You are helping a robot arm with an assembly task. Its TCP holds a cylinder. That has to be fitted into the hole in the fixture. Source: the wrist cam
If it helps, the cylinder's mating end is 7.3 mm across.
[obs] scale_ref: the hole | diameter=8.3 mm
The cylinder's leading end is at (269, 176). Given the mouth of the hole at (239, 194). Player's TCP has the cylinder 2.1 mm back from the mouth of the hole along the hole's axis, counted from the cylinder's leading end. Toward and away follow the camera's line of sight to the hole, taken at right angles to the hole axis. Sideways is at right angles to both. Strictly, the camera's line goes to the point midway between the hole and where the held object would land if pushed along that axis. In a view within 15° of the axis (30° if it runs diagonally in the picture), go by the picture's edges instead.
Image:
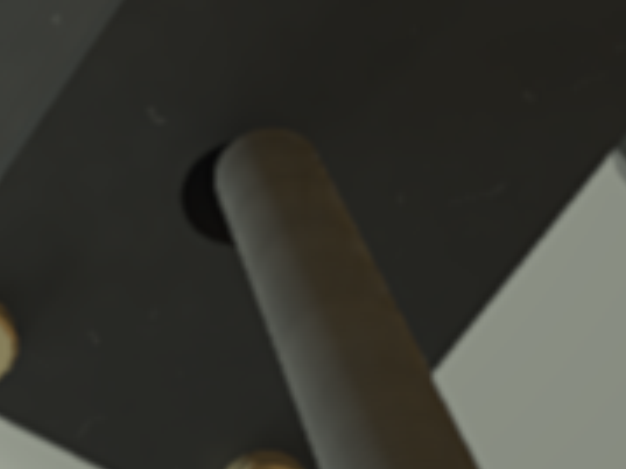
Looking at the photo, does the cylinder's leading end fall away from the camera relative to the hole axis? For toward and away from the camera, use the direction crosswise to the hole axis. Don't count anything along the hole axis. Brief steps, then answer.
Leading end at (269, 176), hole at (239, 194)
Gap along the axis ≈ 2.1 mm
Pushed straight in, it lands at (262, 161)
Its miss has a component of 22.7 px toward the camera
Scale that way ≈ 12.64 px/mm
Offset = 22.7 / 12.64 = 1.8 mm
Answer: no

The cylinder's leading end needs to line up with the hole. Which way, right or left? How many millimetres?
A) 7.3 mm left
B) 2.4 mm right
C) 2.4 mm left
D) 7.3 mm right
C

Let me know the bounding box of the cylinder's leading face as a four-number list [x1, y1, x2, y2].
[216, 128, 321, 222]

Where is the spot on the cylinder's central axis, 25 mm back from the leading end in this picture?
(372, 409)

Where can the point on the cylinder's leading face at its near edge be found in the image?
(251, 132)

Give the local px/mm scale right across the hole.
14.2
